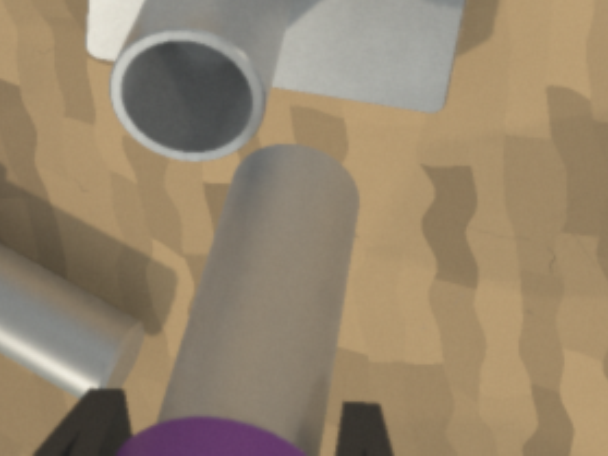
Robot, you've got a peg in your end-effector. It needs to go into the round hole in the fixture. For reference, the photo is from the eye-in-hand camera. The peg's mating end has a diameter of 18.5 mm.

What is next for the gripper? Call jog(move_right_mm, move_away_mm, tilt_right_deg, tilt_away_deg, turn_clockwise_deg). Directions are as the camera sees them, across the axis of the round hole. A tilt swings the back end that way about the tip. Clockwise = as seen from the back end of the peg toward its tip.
jog(-18.5, -8.3, 2, -3, 0)
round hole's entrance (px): [186, 97]
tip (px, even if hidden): [296, 189]
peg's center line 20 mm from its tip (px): [269, 303]
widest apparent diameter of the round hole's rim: 134 px
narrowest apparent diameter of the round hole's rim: 110 px
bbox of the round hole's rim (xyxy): [120, 40, 252, 152]
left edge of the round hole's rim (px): [121, 80]
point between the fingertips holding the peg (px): [238, 444]
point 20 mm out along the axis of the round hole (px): [151, 194]
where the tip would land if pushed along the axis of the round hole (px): [298, 176]
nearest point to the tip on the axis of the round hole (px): [182, 109]
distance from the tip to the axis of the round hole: 20.3 mm
